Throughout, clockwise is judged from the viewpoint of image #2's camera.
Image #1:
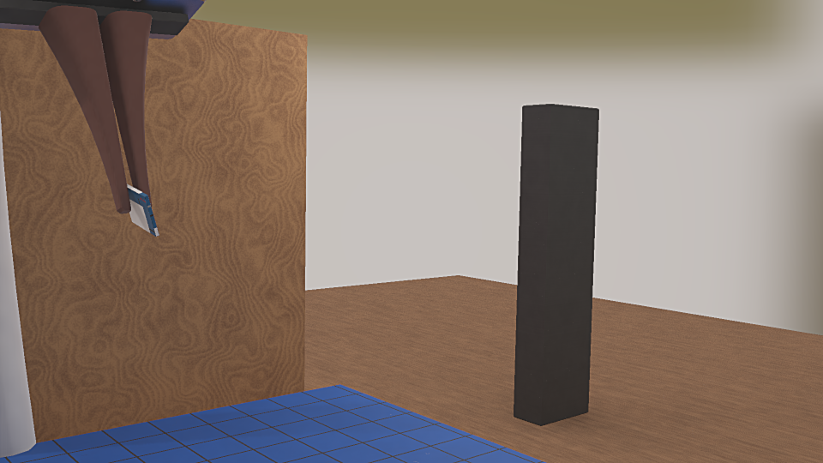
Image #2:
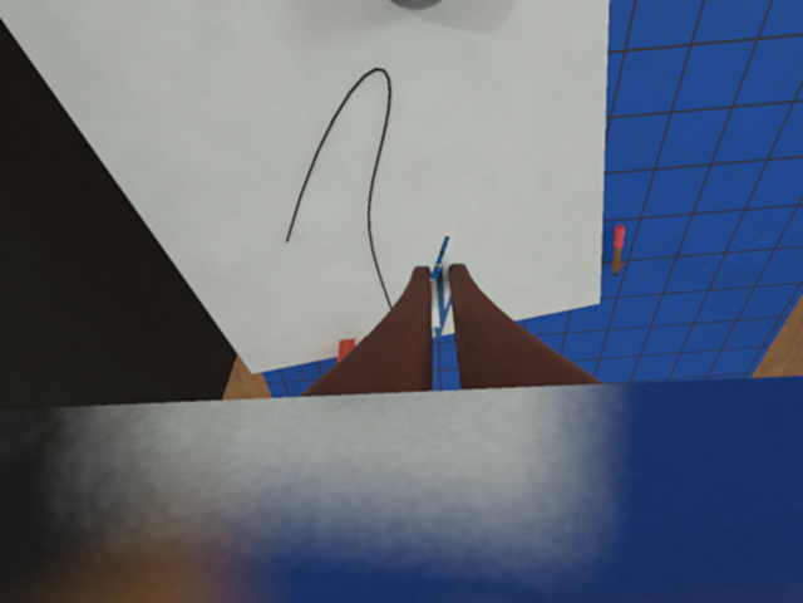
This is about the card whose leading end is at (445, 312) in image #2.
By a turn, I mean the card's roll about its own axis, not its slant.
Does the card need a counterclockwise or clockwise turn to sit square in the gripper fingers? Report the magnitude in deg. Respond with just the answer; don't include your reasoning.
17 deg counterclockwise

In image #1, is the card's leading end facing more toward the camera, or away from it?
toward
